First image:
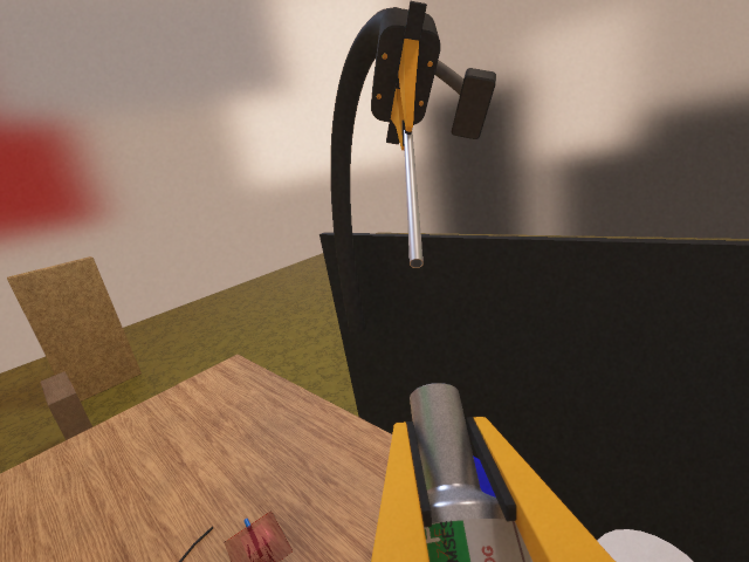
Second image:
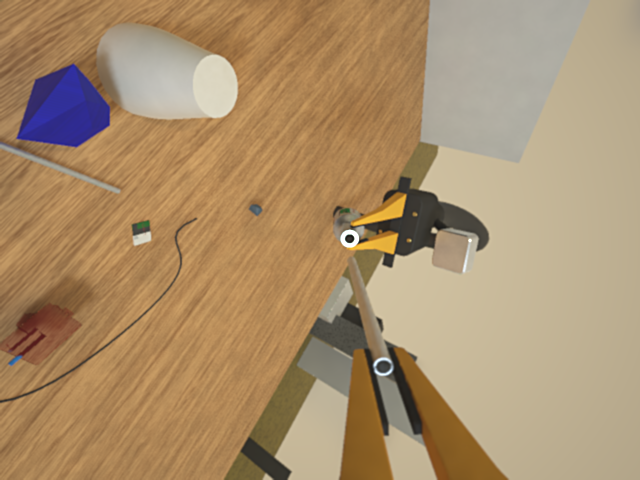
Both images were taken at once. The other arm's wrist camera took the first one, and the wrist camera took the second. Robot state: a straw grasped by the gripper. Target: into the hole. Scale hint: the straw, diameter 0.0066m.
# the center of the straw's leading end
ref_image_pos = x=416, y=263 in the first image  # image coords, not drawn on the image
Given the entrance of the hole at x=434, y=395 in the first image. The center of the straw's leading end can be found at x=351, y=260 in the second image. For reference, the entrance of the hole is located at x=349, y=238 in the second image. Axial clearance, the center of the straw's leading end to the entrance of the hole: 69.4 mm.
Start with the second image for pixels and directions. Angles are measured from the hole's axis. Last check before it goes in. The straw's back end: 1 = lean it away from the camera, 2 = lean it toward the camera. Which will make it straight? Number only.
1

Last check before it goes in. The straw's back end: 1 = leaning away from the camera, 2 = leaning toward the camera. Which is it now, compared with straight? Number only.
2

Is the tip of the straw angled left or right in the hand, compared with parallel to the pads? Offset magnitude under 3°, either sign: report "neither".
neither

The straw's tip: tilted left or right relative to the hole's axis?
left

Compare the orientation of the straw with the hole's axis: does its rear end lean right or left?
right

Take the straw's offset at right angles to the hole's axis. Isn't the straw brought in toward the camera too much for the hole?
Yes

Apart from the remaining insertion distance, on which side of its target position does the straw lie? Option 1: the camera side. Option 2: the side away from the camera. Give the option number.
1

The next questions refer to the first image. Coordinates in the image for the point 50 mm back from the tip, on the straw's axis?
x=412, y=202

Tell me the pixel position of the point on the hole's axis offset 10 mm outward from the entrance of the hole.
x=429, y=370

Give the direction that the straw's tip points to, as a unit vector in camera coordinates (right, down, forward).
[-0.03, 0.74, -0.68]

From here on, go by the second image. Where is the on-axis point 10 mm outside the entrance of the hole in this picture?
x=350, y=241

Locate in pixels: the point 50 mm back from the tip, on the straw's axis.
x=358, y=283

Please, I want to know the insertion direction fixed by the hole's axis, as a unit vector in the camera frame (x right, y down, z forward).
[0.06, -0.29, 0.96]

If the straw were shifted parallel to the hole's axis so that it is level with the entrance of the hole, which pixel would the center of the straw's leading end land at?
x=348, y=235

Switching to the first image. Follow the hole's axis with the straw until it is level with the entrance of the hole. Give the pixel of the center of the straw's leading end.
x=441, y=396

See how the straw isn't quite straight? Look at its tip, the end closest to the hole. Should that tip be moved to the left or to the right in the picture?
Right

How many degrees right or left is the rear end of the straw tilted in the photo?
4.9° right.
